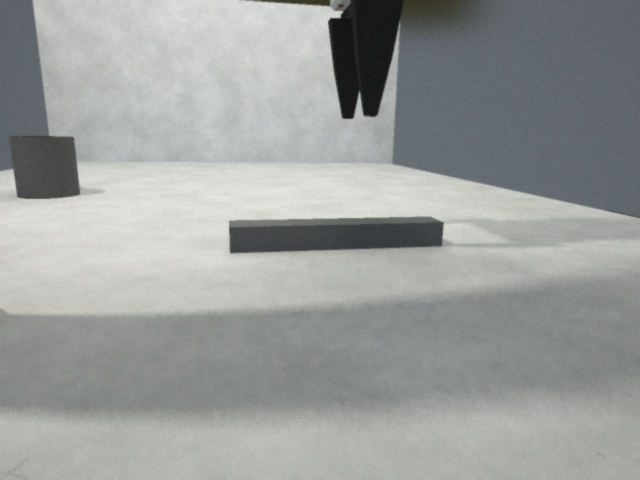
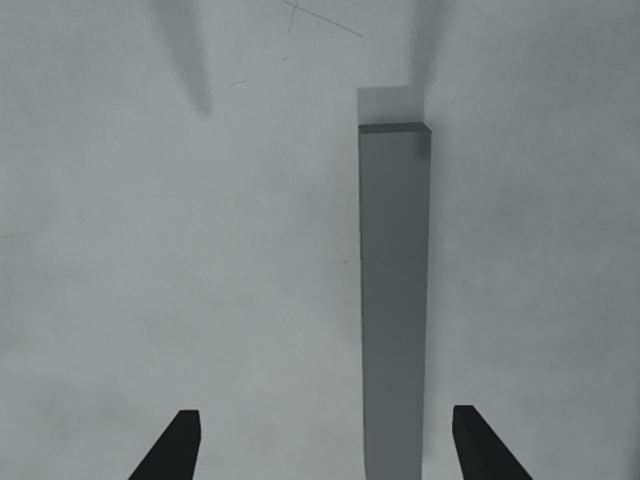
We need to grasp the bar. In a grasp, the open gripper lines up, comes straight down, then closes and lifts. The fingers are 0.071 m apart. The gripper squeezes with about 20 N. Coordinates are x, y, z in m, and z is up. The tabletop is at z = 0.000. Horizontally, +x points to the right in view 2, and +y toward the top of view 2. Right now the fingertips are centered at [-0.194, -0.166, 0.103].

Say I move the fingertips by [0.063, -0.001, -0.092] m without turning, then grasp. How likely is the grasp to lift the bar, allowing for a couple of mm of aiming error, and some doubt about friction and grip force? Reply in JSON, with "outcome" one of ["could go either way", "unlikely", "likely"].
{"outcome": "unlikely"}
